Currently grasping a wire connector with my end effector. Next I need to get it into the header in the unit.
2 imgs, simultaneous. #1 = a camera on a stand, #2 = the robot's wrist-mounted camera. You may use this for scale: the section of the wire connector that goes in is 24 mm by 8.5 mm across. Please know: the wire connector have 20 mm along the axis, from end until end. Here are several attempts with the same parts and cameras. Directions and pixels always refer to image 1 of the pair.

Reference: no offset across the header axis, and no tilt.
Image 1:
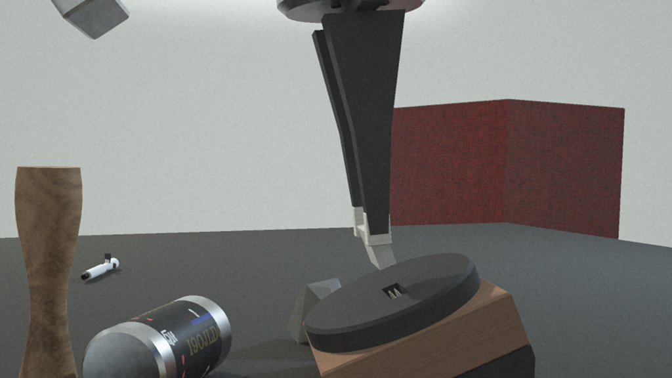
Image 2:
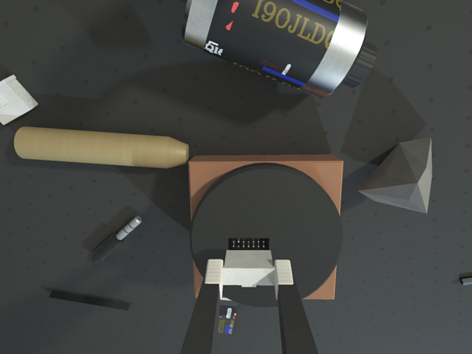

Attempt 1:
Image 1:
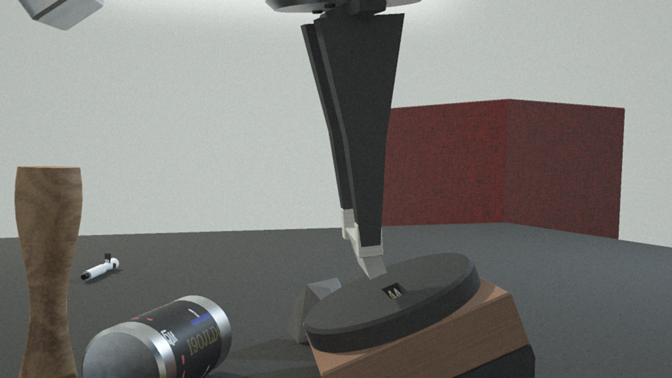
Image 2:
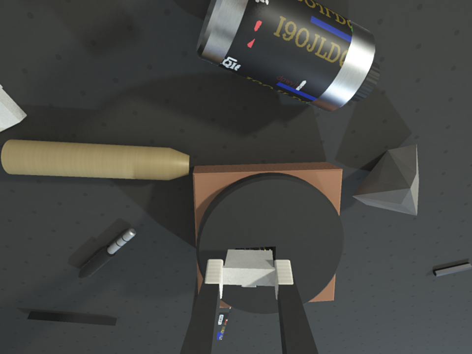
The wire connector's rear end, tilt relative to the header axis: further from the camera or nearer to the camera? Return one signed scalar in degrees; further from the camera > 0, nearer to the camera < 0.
-9

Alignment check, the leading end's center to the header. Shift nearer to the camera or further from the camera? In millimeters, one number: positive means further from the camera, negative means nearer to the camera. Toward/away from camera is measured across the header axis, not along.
6

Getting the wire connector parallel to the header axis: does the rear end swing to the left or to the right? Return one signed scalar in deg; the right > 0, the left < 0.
-2

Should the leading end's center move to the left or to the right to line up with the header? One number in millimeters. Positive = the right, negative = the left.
6

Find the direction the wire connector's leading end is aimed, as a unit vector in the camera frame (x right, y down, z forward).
[0.33, 0.91, 0.26]

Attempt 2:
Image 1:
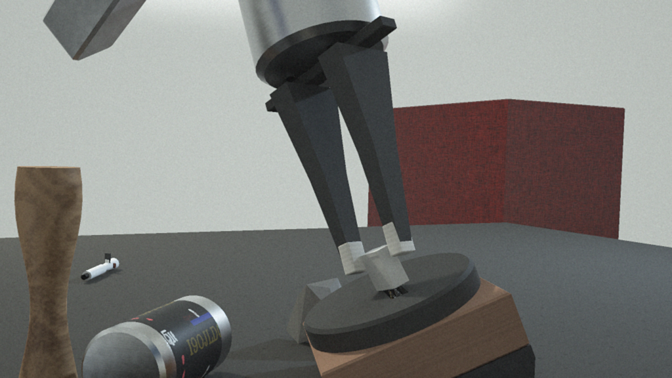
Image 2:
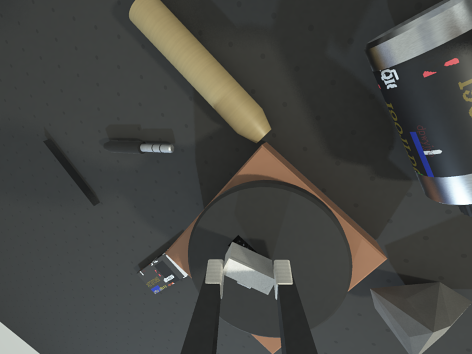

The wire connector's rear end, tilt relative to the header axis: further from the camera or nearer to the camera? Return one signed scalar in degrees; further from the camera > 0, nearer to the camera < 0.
8

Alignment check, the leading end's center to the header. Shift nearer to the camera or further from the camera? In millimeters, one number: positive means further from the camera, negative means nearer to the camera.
0

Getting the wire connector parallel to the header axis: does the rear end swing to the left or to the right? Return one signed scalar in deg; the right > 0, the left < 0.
5

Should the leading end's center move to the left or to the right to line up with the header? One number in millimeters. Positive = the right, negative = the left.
0

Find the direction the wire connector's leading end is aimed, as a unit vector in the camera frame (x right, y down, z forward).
[0.45, 0.89, -0.04]
